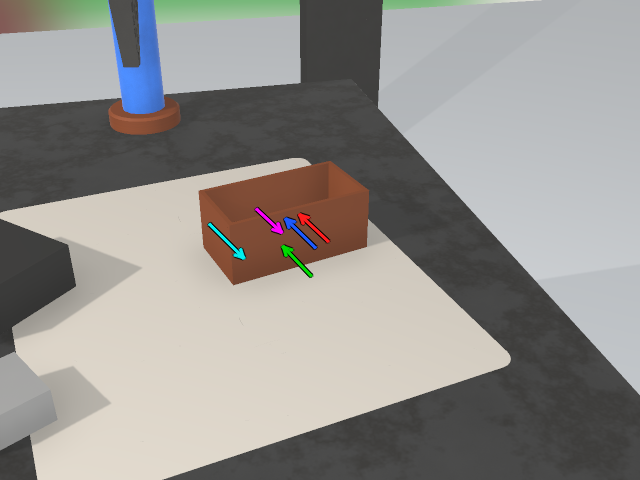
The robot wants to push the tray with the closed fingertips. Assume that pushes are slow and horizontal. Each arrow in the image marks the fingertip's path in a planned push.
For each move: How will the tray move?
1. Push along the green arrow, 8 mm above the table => It slides, and turns clockwise by about 15° (seen from above).
